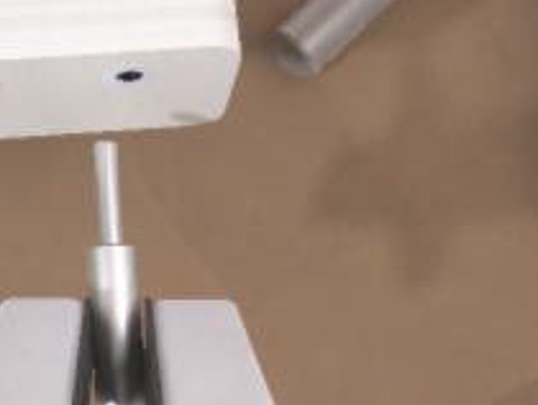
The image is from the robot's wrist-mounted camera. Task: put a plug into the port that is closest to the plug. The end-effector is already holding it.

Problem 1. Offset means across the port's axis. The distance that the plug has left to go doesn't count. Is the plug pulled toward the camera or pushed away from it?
pushed
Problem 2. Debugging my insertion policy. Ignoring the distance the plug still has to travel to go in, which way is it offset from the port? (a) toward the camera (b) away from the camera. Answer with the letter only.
b
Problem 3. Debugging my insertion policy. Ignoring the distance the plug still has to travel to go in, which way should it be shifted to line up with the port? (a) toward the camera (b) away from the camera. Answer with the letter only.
a
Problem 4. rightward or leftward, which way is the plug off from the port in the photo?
leftward
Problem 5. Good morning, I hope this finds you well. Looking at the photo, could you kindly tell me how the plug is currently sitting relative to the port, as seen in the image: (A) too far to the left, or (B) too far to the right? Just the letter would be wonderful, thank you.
A
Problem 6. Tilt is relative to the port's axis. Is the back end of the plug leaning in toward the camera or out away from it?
away
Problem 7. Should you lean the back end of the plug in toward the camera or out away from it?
toward
